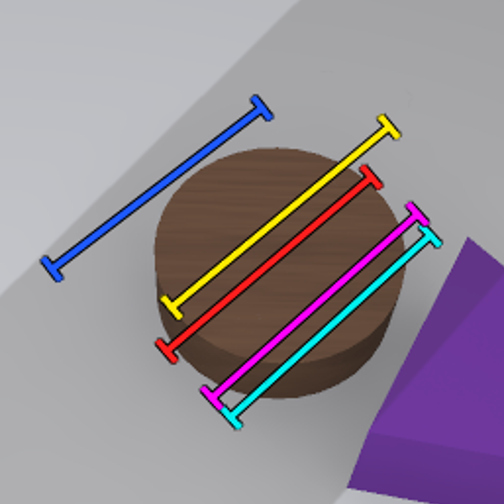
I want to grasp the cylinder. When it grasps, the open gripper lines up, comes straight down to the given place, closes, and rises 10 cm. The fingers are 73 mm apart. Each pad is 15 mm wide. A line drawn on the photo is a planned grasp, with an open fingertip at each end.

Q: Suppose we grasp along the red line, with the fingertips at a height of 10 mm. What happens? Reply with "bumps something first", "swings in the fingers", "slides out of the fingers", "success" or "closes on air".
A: success
